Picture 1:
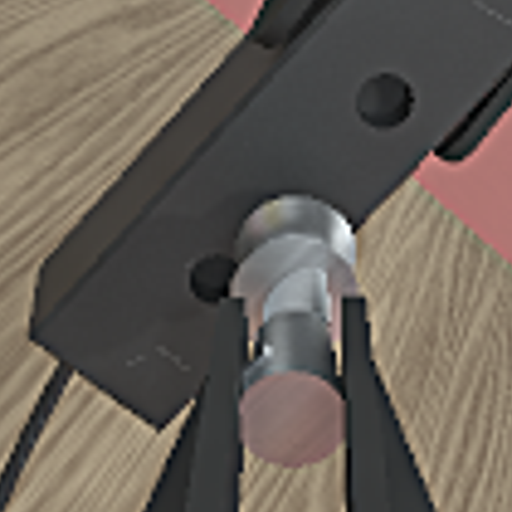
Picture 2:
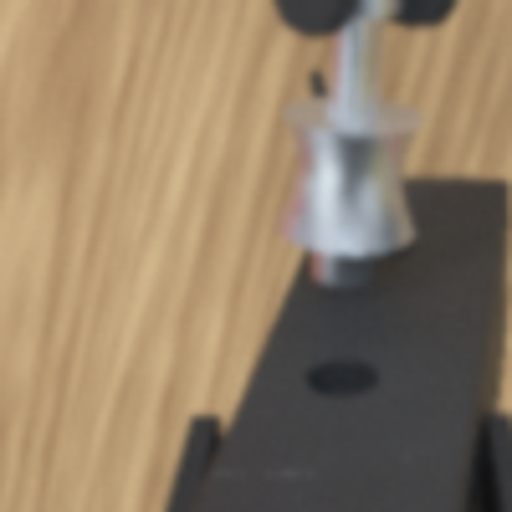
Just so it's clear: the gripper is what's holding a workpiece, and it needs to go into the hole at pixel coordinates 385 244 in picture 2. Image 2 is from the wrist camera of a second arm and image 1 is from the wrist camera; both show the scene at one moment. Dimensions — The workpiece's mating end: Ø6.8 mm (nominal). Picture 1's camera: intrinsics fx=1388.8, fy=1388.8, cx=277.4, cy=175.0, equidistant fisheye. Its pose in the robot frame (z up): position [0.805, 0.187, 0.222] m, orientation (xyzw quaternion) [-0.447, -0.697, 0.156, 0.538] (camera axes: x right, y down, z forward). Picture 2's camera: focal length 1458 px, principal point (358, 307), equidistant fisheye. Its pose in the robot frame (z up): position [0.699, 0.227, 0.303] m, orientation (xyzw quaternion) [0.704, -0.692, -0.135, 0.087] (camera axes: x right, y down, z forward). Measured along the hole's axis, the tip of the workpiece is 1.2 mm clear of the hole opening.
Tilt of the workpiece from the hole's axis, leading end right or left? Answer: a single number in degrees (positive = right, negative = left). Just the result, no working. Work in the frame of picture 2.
-5
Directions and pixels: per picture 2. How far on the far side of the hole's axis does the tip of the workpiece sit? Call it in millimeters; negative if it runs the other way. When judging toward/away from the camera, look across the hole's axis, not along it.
-10.8
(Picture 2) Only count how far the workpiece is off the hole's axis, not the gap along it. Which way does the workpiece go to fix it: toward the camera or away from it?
Away from the camera, 10.8 mm.
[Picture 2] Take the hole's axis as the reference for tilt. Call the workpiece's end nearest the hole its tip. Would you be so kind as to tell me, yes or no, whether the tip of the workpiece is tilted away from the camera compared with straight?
No
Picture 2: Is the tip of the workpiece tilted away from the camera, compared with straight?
No
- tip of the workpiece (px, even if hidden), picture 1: (296, 235)
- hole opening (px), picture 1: (217, 280)
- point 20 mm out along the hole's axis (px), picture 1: (225, 353)
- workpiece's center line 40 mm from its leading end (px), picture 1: (292, 393)
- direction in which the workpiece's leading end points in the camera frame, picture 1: [0.02, -0.35, 0.94]
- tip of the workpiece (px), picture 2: (342, 276)
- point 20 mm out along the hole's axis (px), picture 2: (381, 78)
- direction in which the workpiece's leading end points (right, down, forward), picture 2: [-0.07, 0.92, 0.40]
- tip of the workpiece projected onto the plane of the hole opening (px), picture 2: (342, 286)
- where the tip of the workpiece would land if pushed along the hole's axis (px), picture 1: (295, 231)
